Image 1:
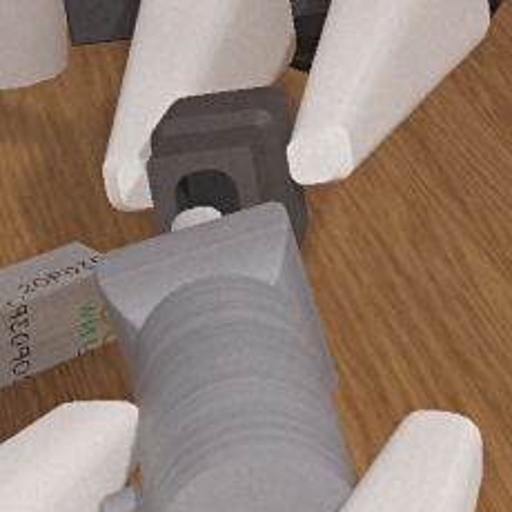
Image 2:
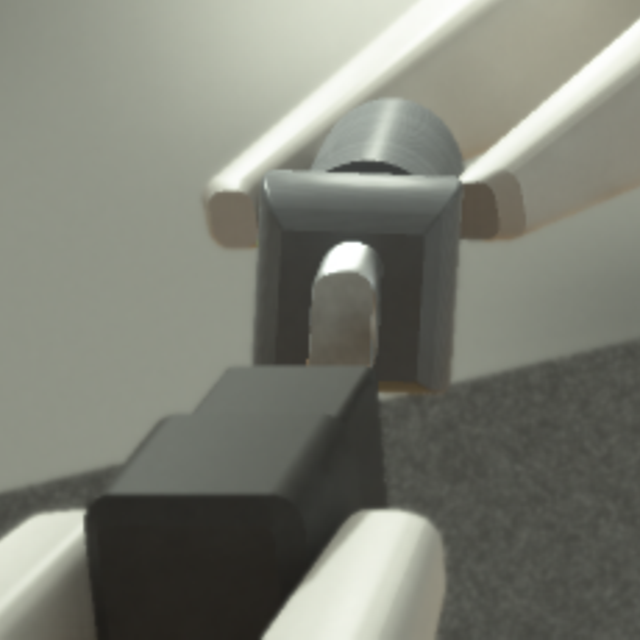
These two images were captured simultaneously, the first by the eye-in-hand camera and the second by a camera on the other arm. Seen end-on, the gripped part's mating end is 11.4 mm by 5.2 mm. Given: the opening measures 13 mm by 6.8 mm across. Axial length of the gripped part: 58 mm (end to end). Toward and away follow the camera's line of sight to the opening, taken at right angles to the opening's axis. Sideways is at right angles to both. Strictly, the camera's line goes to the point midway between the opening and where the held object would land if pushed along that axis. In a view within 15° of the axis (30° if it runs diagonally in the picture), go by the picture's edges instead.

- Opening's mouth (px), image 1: (210, 225)
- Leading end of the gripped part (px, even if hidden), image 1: (207, 253)
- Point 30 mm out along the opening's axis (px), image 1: (162, 321)
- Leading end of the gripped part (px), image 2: (340, 333)
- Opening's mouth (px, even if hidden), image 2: (309, 473)
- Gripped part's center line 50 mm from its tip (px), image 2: (384, 199)
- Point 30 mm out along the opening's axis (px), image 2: (412, 313)
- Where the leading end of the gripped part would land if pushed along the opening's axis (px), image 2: (266, 439)
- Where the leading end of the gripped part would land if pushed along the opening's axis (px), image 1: (234, 198)
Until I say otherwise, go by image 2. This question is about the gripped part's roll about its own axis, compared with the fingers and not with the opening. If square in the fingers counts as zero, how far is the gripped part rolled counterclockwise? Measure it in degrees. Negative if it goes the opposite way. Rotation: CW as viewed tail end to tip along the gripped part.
+11
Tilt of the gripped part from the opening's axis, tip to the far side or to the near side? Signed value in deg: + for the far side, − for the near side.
-13
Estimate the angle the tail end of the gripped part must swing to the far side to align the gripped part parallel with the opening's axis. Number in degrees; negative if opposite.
-13
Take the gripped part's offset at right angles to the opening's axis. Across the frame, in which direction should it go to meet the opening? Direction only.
right
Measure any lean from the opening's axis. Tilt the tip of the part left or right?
Left
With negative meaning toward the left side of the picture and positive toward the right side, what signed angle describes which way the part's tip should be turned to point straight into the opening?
-5°
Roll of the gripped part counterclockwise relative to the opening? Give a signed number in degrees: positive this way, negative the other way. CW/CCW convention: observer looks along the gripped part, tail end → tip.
+6
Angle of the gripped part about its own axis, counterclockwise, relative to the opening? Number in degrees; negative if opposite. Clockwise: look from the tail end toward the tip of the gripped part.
+6
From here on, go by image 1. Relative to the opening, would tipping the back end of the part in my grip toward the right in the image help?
No
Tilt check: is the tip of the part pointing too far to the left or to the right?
left
